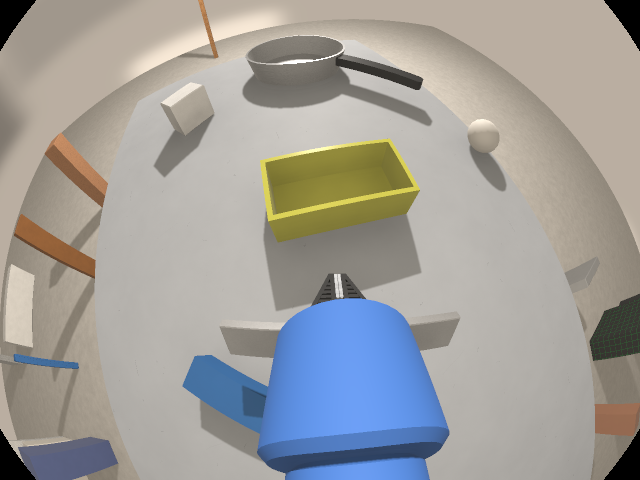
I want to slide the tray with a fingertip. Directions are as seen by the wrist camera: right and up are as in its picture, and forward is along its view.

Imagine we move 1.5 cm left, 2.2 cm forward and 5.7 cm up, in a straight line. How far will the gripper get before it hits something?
About 4.0 cm

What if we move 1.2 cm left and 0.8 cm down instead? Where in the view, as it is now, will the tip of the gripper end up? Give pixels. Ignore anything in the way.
(319, 289)

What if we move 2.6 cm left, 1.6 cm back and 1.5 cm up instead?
(298, 259)
